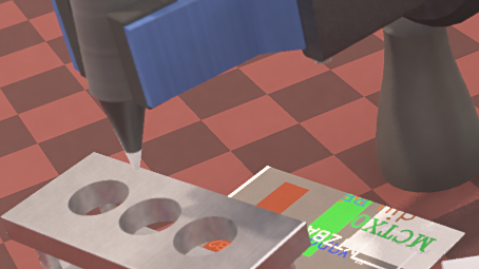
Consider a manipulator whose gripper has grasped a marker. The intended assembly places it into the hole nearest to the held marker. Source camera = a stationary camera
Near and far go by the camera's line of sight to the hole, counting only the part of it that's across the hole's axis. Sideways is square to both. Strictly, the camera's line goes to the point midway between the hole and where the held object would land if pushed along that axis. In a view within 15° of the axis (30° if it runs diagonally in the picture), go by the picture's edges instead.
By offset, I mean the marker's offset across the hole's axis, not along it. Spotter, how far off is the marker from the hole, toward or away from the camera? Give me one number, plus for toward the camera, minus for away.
-1.3 mm
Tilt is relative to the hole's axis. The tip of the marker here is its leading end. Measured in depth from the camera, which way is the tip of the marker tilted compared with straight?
Away from the camera
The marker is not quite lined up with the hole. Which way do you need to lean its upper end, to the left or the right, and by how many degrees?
To the left, 6°
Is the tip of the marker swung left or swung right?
It's swung left.
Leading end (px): (136, 168)
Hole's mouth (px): (150, 216)
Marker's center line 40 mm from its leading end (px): (109, 29)
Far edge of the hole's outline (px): (145, 200)
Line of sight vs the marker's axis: 56°
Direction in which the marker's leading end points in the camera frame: [-0.01, 0.77, 0.63]
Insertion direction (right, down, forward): [0.11, 0.78, 0.61]
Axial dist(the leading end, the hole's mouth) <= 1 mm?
No
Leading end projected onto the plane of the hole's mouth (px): (151, 212)
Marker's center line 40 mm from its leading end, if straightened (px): (90, 28)
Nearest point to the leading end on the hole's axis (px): (135, 171)
